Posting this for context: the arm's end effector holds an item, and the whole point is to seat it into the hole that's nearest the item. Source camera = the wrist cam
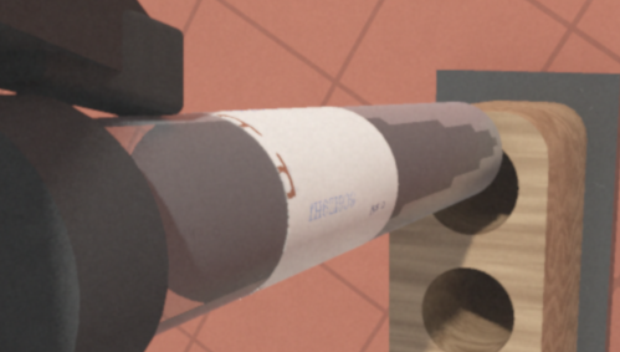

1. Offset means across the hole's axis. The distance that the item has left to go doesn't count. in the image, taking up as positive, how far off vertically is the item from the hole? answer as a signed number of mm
+8.3 mm
